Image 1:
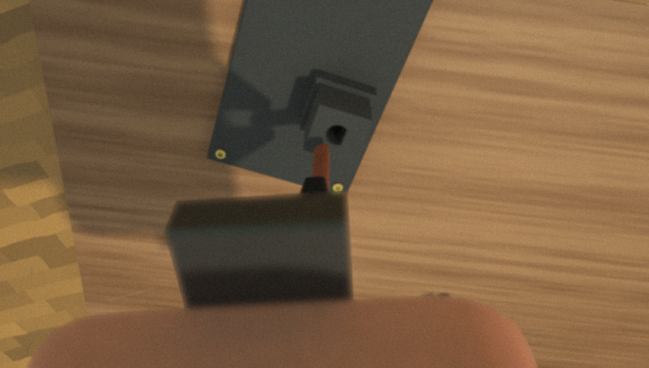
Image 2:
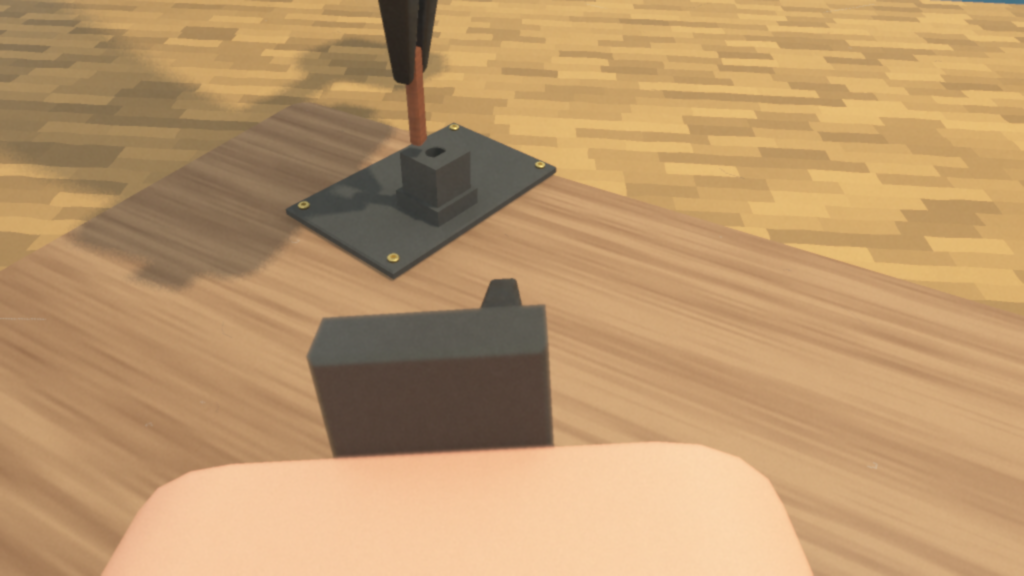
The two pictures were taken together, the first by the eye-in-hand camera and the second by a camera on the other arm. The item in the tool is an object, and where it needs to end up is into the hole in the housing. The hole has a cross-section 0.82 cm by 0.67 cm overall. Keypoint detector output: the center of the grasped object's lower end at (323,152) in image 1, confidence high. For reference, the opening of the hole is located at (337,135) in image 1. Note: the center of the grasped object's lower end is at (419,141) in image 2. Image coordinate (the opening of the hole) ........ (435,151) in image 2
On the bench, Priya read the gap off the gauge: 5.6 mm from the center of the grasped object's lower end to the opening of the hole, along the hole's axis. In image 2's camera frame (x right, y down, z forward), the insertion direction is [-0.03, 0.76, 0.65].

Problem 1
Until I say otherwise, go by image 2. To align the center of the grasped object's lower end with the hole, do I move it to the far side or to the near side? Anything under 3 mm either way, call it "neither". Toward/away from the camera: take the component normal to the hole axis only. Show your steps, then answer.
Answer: Image 2: tip at (419,141), hole at (435,151)
Image 1: tip at (323,152), hole at (337,135)
Let g be the gap along the axis, d the offset away from image 2's camera, and s the offset to the right in image 2
s ≈ -6.1 mm
In image 2 it looks 4.2 mm out along the axis: 0.87 g + 0.5 d + 0.01 s = 4.2
In image 1 it looks 6.1 mm out along the axis: 0.51 g - 0.77 d - 0.39 s = 6.1
Solving: g = 5.6 mm, d = -1.2 mm
Answer: neither

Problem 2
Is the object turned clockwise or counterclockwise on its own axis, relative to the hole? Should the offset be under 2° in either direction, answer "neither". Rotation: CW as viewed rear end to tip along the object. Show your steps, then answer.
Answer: Across its tip, its midline runs from (412,140) to (426,142)
Matched to the hole, that would run from (414,138) to (424,143)
So it's rolled about 22° counterclockwise
Answer: Counterclockwise

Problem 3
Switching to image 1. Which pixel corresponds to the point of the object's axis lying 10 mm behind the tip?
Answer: (322,168)

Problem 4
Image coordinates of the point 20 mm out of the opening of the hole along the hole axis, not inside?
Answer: (336,165)

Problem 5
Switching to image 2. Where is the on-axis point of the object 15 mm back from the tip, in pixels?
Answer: (416,106)

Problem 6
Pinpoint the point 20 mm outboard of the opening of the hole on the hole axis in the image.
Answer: (433,105)

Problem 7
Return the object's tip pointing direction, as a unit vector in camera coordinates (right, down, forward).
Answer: [-0.02, 0.75, 0.66]

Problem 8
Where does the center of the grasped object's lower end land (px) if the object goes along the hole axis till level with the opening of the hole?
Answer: (420,153)

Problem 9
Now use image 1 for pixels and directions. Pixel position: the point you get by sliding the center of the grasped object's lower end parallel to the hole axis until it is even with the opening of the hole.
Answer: (323,144)
